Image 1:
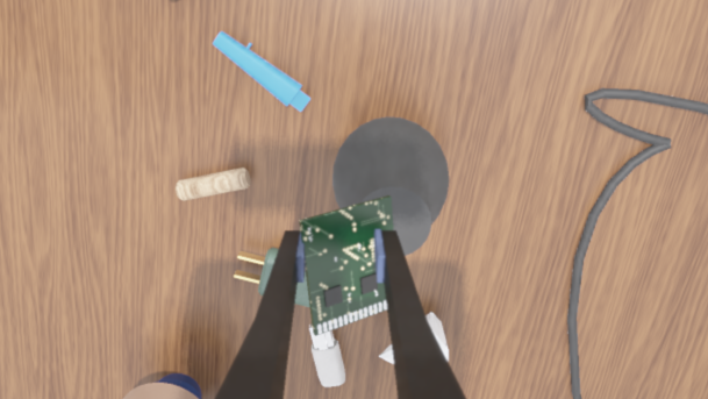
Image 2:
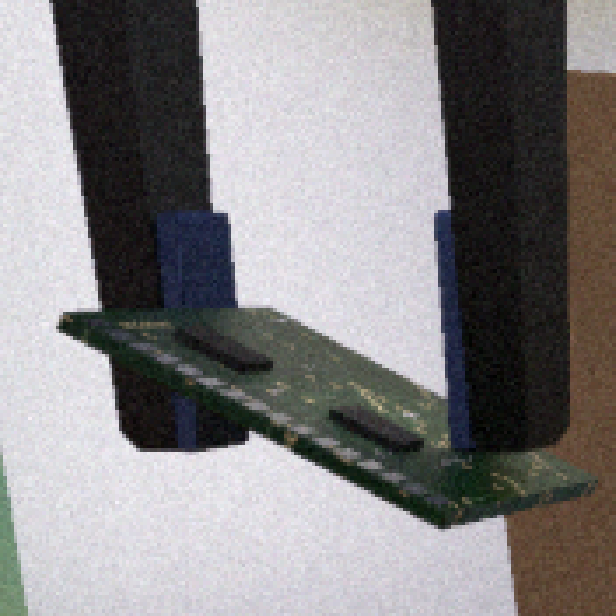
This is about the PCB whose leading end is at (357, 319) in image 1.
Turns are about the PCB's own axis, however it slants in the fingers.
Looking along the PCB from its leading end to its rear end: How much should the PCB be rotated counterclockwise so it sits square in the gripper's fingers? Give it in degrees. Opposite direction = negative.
+28
